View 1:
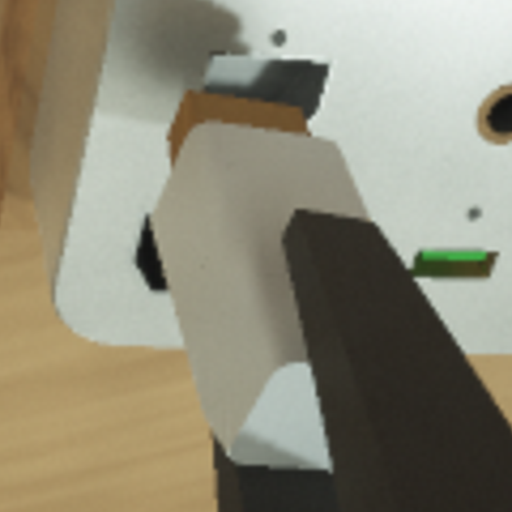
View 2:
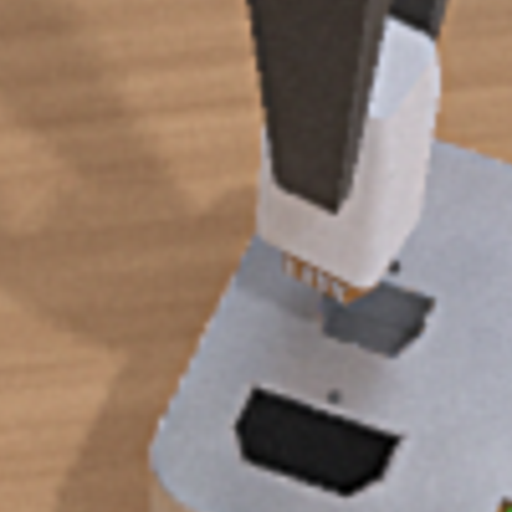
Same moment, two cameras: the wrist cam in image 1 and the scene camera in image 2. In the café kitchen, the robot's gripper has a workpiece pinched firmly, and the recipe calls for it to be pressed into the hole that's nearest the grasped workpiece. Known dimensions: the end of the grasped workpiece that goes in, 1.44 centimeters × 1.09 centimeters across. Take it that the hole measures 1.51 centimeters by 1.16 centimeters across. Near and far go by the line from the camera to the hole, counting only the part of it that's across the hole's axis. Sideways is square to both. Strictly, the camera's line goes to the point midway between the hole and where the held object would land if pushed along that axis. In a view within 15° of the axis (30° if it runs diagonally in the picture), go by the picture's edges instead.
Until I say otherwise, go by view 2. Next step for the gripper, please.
Tilt the workpiece's tail end 3.6° to the far side, pivoting on its tip. Turn it 7.7° counterclockwise, as seen from its tail end. Move the workpiece 6.2 mm right and 2.1 mm to the near side. Then slide it straight in.
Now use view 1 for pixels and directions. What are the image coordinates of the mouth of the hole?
[262, 99]
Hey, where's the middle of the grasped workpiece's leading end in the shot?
[226, 135]
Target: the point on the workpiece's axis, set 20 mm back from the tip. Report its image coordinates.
[269, 254]
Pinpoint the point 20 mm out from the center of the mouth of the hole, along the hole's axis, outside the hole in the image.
[303, 202]
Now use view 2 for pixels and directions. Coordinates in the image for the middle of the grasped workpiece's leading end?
[333, 259]
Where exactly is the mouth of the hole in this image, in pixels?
[372, 313]
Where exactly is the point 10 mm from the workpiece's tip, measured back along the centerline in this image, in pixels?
[338, 216]
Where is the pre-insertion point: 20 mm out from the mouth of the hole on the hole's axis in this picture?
[381, 221]
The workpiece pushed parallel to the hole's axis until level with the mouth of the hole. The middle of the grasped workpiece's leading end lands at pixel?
[330, 297]
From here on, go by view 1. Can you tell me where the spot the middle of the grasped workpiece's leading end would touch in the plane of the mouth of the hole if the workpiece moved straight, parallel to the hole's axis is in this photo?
[211, 94]
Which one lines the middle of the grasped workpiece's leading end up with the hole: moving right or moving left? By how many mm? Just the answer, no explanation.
Right, 5.5 mm
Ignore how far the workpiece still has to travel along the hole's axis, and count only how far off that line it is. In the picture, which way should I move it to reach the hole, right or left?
right
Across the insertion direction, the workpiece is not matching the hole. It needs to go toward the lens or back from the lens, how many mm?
Back from the lens, 3.5 mm.
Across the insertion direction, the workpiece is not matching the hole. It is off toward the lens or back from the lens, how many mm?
Toward the lens, 3.5 mm.
